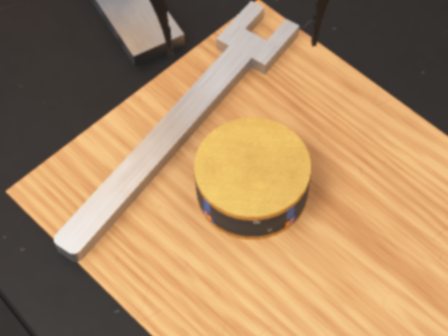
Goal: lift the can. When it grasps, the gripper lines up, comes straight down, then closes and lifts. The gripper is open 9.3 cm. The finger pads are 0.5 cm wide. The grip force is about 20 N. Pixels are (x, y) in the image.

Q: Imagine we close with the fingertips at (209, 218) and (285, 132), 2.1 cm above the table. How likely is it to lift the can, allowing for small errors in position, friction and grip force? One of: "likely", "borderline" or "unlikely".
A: likely
